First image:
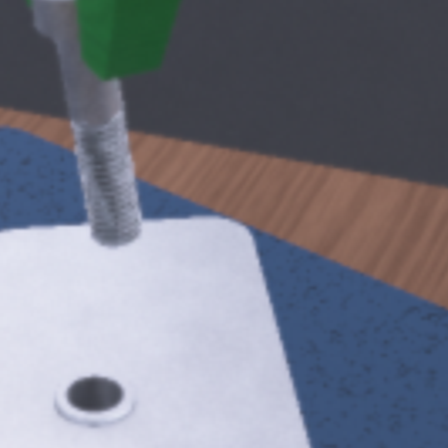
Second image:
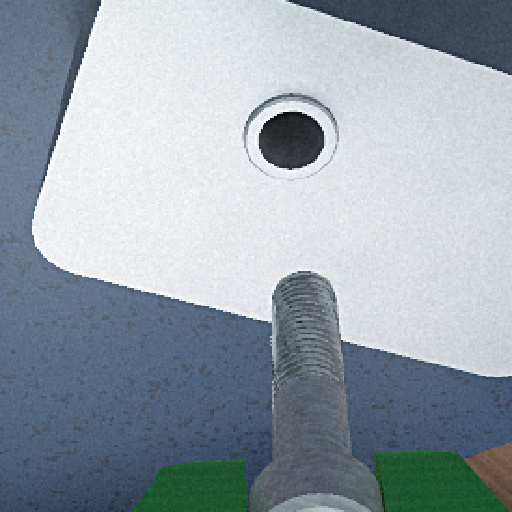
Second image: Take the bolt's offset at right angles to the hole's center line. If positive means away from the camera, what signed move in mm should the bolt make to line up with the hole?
-4.8 mm
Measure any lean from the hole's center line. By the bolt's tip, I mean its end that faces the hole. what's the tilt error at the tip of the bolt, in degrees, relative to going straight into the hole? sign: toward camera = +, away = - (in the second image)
-8°
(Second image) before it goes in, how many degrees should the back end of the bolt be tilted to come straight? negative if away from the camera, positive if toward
-8°
